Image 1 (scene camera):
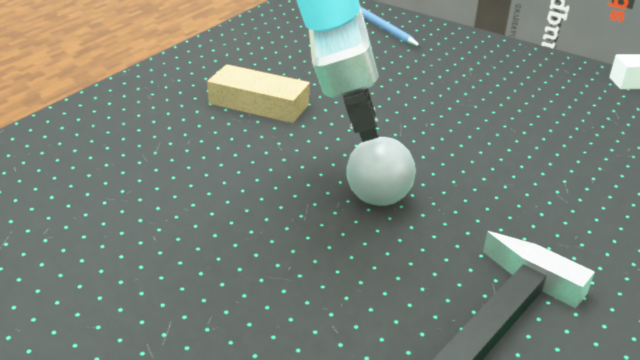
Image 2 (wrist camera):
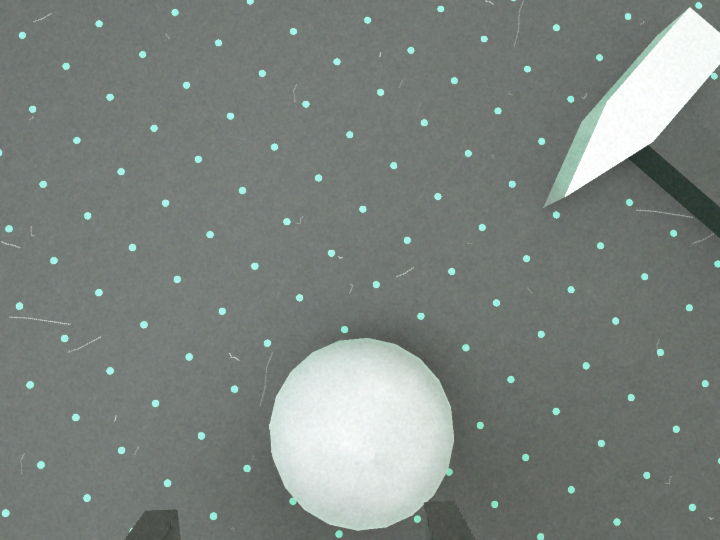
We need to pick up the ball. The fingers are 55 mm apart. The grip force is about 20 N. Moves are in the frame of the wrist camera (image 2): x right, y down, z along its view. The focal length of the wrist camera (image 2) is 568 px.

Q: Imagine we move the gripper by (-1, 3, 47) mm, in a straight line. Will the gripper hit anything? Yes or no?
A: Yes

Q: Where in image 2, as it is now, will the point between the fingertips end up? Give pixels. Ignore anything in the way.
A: (312, 471)

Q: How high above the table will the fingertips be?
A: 21 mm

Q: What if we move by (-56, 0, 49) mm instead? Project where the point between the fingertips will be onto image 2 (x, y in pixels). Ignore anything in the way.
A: (138, 458)

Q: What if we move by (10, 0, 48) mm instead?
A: (351, 459)
